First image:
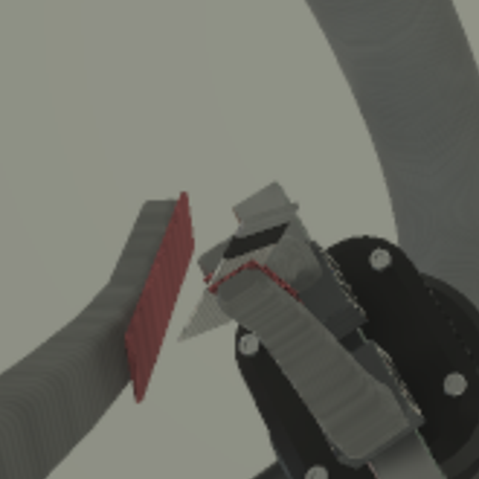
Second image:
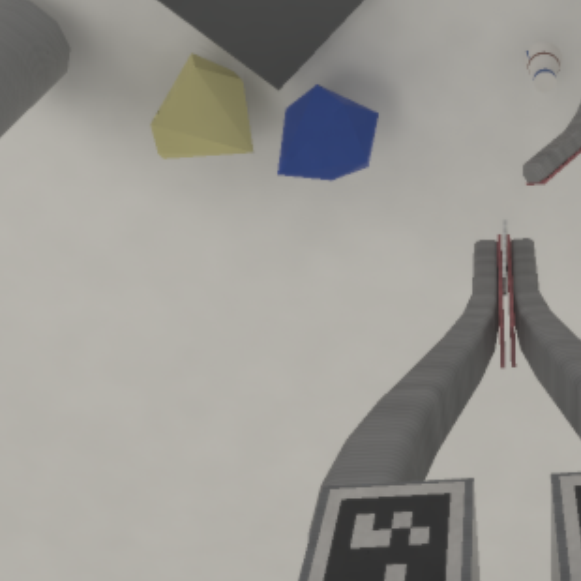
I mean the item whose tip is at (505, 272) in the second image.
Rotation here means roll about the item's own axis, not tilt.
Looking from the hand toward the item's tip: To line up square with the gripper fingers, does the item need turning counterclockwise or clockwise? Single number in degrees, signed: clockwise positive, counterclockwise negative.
-3
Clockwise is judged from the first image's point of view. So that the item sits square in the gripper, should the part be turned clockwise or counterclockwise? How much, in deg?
clockwise, 3°
